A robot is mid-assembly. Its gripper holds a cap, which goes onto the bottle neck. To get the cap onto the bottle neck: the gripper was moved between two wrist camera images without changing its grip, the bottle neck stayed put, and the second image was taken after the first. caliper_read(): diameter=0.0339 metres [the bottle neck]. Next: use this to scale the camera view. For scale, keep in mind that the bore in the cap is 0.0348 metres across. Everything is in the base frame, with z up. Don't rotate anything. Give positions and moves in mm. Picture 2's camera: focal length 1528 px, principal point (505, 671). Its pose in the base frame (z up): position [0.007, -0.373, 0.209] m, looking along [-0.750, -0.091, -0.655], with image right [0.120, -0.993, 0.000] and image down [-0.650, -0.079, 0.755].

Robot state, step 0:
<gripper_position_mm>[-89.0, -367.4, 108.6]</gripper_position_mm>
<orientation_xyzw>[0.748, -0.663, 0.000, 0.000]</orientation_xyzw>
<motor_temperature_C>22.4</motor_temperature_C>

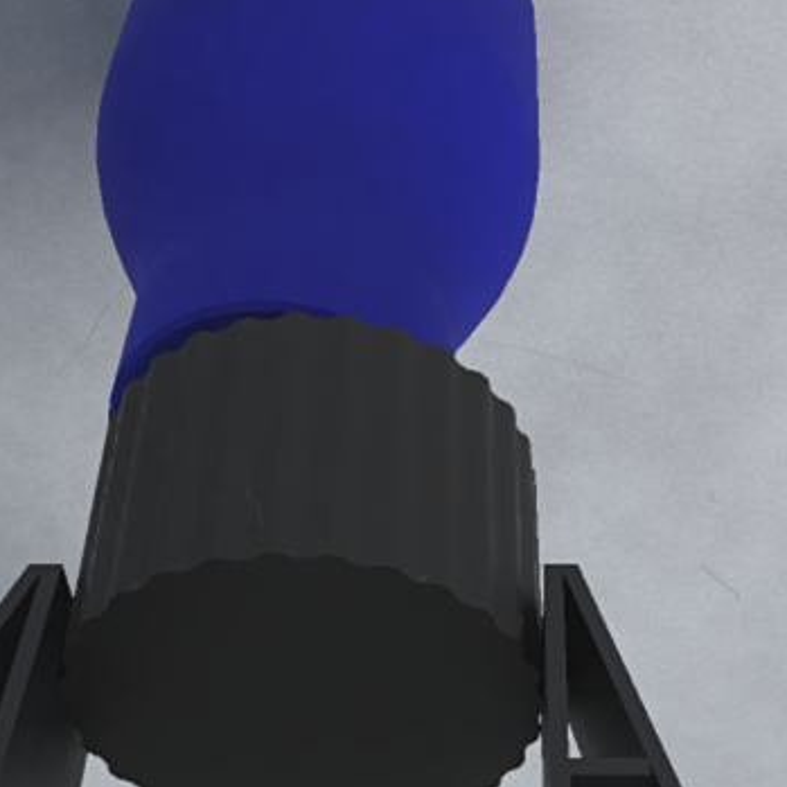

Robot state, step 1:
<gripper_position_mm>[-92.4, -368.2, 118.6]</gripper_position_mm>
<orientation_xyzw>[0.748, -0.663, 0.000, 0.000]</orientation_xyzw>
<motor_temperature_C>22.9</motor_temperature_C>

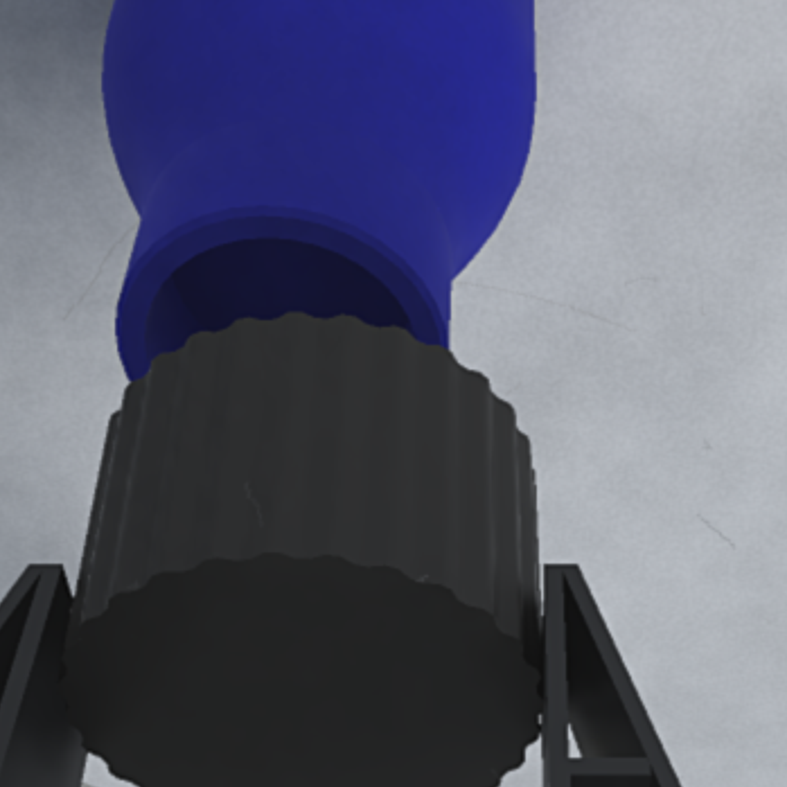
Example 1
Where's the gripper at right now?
[-92.4, -368.2, 118.6]
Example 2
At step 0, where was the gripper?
[-89.0, -367.4, 108.6]
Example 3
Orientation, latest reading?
[0.748, -0.663, 0.000, 0.000]
